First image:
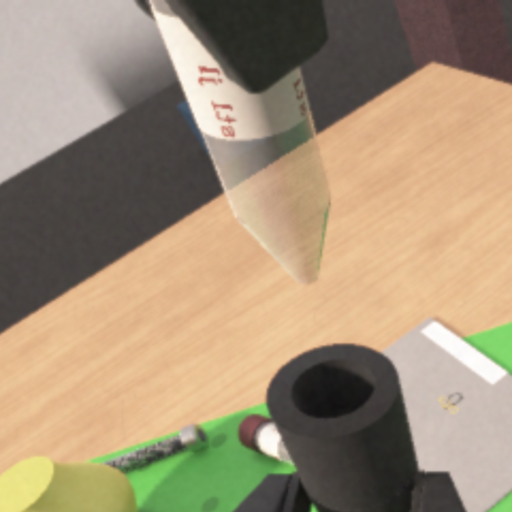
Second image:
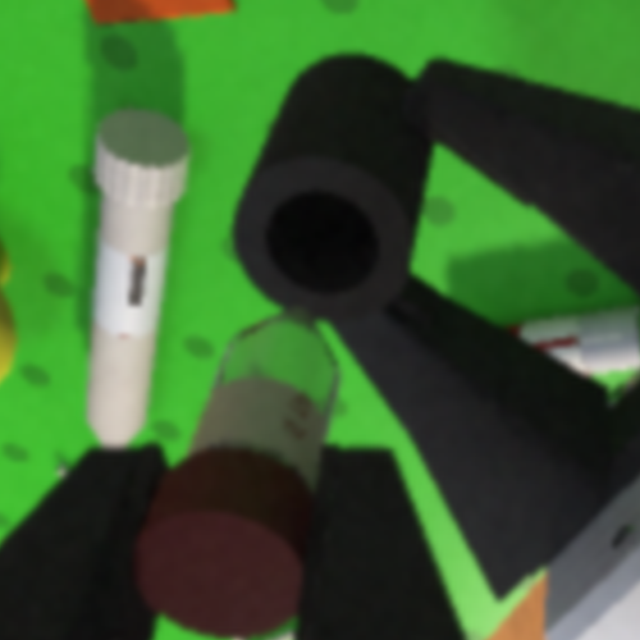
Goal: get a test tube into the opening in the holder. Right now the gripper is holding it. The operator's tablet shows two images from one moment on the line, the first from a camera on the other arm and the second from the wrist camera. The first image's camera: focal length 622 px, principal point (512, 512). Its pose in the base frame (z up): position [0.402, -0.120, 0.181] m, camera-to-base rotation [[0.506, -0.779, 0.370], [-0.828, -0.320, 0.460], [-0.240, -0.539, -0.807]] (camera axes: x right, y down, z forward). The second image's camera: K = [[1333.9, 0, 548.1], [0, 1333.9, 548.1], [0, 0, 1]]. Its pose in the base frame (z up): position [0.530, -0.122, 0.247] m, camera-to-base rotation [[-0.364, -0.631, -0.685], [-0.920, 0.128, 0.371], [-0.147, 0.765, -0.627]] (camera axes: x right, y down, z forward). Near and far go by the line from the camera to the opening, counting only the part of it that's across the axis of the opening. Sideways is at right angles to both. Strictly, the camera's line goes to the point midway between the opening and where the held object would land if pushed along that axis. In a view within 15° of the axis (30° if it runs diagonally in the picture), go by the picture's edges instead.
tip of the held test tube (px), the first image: (307, 277)
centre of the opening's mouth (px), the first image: (333, 387)
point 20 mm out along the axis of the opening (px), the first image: (300, 293)
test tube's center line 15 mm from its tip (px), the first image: (275, 178)
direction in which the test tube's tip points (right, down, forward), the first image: [0.01, 0.56, 0.83]
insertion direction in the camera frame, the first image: [0.01, 0.56, 0.83]
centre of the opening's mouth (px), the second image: (322, 243)
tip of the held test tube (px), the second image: (298, 318)
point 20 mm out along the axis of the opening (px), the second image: (298, 320)
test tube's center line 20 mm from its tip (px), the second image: (269, 413)
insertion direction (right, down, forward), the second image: [0.02, -0.64, 0.77]
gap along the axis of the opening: 22.3 mm
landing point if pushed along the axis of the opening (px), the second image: (325, 232)
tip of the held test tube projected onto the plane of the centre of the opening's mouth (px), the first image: (342, 385)

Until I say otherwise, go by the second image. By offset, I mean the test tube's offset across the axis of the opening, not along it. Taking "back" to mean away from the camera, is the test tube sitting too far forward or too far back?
too far forward
